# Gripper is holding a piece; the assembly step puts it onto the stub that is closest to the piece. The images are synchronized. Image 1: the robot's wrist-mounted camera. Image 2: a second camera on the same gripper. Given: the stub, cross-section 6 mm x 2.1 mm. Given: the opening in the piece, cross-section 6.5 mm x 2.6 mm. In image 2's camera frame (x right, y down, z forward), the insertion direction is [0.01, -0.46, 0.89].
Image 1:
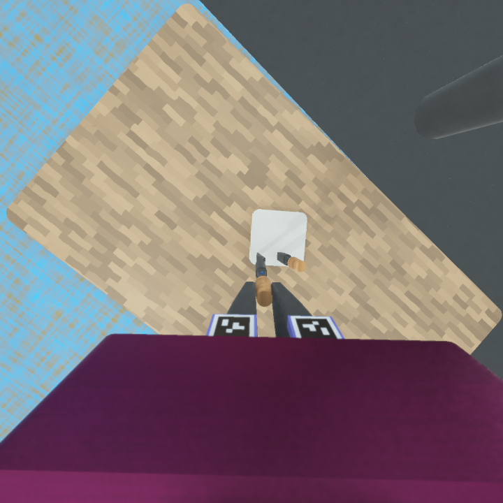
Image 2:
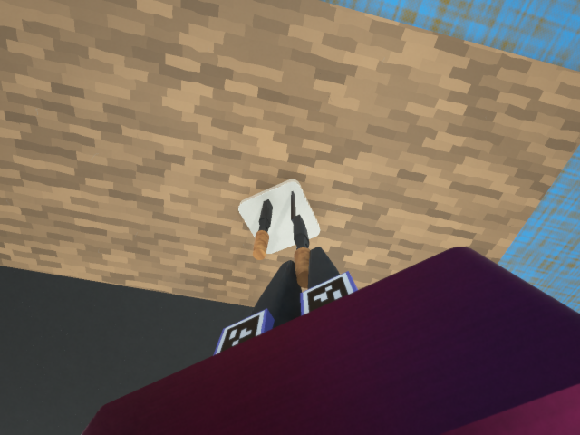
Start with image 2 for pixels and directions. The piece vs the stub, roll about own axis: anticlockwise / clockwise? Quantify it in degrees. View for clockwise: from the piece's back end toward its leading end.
Anticlockwise, 3°
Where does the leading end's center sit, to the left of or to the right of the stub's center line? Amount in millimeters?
Right, 4.7 mm
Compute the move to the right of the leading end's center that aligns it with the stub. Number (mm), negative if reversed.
-4.7
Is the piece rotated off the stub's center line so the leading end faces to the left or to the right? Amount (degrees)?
Left, 1°
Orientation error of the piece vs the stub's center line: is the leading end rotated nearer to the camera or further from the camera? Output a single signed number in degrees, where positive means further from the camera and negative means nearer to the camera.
+9
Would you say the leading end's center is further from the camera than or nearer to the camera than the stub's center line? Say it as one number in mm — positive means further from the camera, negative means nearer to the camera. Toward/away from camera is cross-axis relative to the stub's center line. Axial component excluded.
-2.4
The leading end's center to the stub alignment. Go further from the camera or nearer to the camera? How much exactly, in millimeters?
Further, 2.4 mm
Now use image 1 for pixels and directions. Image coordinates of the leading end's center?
(259, 261)
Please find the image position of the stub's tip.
(264, 260)
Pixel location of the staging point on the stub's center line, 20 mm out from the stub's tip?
(267, 263)
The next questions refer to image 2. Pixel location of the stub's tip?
(293, 222)
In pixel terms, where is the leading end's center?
(299, 220)
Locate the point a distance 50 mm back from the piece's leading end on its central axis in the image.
(302, 245)
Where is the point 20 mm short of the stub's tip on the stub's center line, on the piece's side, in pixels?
(293, 234)
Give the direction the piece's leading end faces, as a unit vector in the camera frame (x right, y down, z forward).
[-0.01, -0.31, 0.95]
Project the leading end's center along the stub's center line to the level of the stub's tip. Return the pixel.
(299, 219)
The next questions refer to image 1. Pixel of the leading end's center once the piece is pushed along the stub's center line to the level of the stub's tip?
(259, 260)
